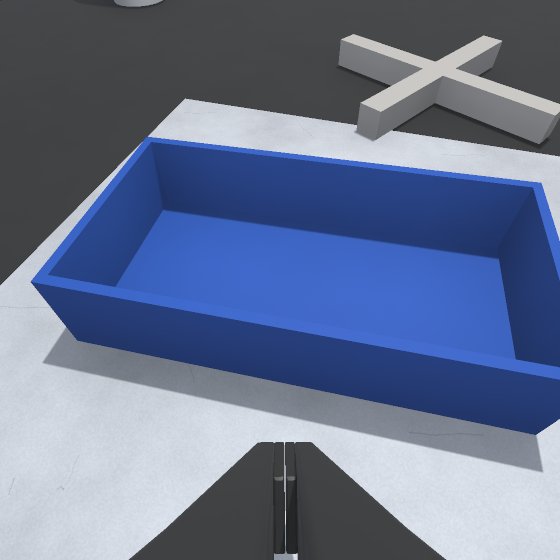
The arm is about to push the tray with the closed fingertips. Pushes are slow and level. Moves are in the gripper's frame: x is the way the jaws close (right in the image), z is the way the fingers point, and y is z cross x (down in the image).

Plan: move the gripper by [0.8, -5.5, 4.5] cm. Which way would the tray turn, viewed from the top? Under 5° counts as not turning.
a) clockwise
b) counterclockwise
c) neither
c
